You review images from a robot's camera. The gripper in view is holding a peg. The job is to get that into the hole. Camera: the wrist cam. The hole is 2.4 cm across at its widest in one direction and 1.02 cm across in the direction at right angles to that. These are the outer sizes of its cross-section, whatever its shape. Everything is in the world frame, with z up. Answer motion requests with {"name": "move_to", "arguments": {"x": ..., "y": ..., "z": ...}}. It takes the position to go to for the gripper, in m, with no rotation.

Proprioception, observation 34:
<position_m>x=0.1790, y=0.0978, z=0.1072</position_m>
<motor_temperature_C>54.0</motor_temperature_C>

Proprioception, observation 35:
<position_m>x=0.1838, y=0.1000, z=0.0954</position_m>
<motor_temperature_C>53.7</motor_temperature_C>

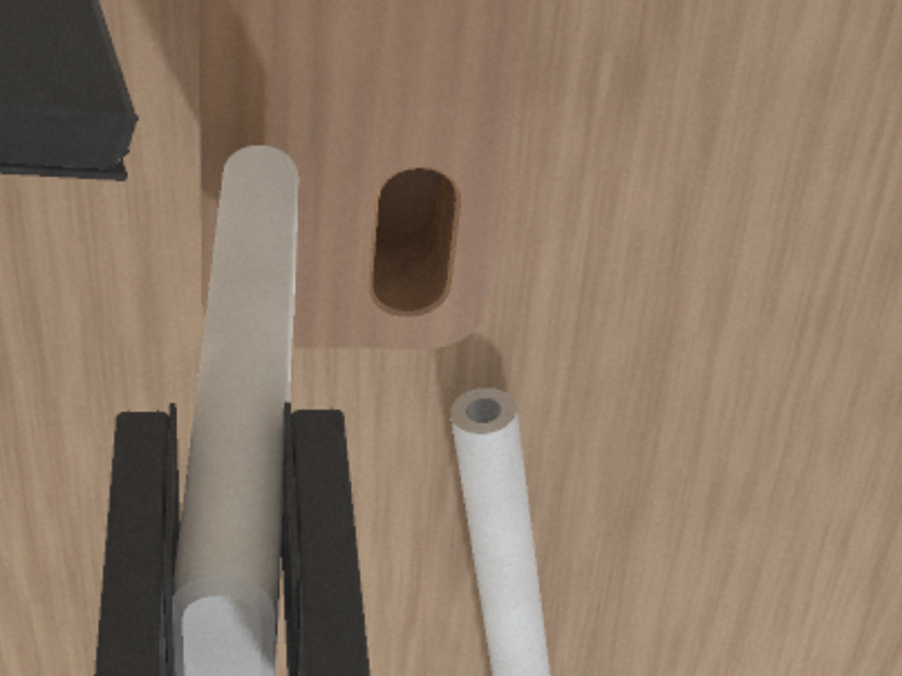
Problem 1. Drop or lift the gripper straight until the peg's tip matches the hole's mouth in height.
{"name": "move_to", "arguments": {"x": 0.1838, "y": 0.1000, "z": 0.0891}}
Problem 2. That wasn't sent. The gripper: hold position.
{"name": "move_to", "arguments": {"x": 0.1838, "y": 0.1000, "z": 0.0954}}
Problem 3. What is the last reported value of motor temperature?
53.7 C
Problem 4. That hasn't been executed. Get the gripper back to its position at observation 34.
{"name": "move_to", "arguments": {"x": 0.1790, "y": 0.0978, "z": 0.1072}}
